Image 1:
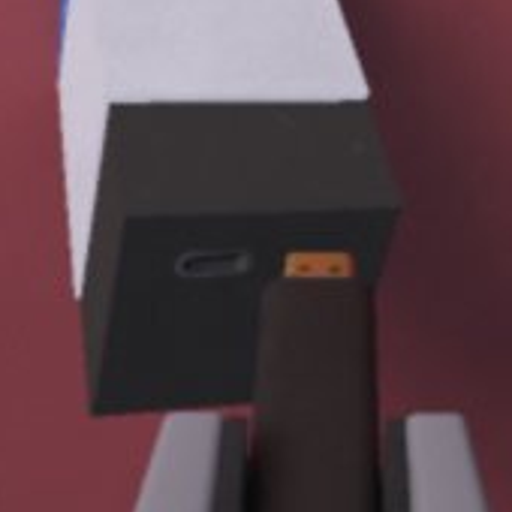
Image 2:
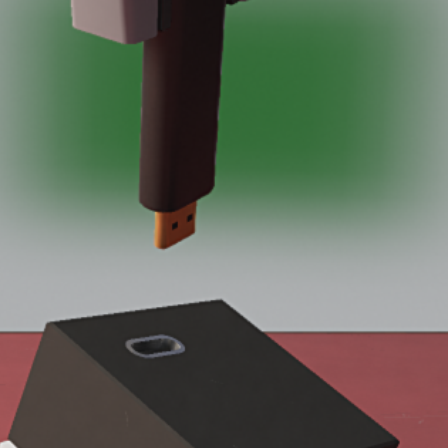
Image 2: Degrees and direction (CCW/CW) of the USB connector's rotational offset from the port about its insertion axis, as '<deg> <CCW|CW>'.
9 CCW
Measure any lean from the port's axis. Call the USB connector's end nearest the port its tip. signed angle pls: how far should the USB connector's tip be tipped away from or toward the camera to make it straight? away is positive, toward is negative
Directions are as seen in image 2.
-6°
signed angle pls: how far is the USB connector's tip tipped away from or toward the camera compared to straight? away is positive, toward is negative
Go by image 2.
+6°
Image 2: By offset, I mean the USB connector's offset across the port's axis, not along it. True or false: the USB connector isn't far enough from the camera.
False
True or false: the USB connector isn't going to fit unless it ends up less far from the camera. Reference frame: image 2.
True
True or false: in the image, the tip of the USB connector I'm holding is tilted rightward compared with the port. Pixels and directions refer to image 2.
True
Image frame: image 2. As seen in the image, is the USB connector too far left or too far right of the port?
Too far left
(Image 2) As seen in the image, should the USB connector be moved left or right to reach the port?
Right
